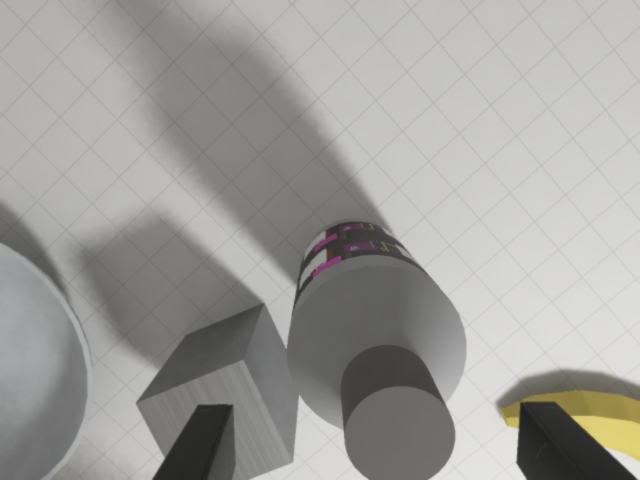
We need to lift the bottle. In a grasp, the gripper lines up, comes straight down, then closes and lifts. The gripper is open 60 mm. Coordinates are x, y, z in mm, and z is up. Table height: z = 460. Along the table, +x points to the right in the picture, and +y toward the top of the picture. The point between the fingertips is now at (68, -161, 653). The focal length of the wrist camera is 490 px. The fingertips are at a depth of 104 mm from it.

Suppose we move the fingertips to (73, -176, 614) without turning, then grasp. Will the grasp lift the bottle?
Yes.

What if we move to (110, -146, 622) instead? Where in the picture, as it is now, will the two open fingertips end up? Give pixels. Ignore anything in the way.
(409, 318) and (633, 316)

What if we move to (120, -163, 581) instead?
(414, 326) and (582, 325)

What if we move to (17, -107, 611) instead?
(70, 170) and (288, 168)

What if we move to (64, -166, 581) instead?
(259, 334) and (427, 332)
